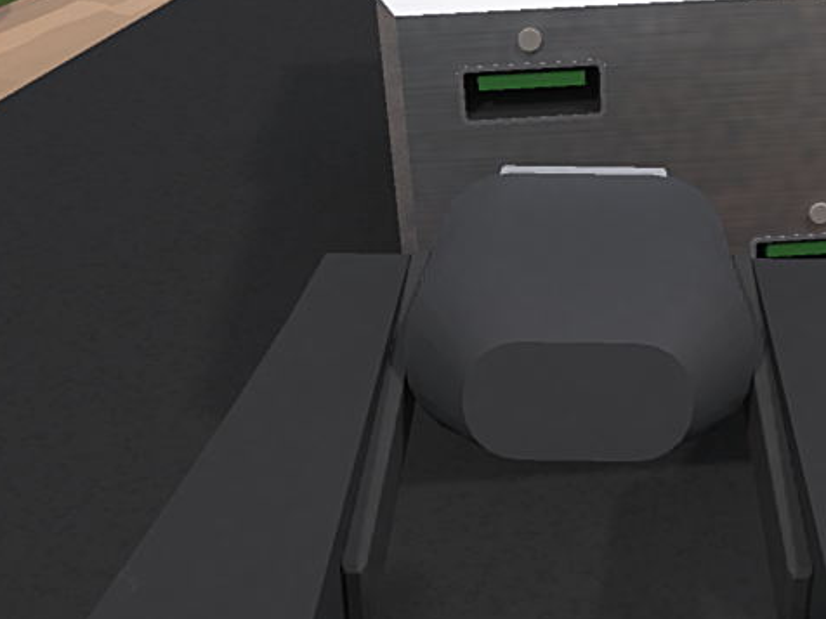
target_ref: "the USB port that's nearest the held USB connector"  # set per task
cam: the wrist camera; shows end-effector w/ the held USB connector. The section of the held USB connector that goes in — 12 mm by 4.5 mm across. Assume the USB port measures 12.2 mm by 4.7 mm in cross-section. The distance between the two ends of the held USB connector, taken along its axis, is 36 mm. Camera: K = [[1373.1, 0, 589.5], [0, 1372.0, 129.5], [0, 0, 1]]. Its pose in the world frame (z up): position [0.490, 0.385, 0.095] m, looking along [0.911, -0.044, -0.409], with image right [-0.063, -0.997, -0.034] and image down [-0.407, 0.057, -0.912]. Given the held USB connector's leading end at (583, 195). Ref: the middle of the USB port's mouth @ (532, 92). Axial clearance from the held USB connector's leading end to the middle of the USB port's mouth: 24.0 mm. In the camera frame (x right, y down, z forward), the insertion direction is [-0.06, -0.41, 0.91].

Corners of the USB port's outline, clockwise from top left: (462, 72), (599, 64), (601, 113), (466, 120)
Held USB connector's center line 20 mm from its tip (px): (581, 287)
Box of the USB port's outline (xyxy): [462, 64, 601, 120]
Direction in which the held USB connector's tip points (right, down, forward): [0.00, -0.22, 0.97]
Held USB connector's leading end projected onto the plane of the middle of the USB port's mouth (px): (567, 74)
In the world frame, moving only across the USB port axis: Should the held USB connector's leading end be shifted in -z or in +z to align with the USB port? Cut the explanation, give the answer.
-z
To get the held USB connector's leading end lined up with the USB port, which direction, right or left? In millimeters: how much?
3 mm left
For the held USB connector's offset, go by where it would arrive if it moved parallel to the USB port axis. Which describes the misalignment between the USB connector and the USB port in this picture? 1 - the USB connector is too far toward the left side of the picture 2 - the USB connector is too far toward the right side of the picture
2
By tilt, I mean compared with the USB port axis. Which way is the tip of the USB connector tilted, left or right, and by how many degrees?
Right, 2.8 degrees
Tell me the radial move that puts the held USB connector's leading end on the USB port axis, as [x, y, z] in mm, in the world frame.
[0.0, 3.2, -1.6]
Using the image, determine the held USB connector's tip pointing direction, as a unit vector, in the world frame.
[0.98, -0.06, -0.19]
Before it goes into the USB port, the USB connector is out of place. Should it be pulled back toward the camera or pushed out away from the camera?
Pushed out
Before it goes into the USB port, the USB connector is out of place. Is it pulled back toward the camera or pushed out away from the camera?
Pulled back
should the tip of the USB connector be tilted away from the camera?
no
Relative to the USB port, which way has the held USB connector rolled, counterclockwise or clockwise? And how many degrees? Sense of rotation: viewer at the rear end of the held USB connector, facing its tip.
3.1 degrees clockwise
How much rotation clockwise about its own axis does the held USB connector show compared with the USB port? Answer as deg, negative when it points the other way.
3.1
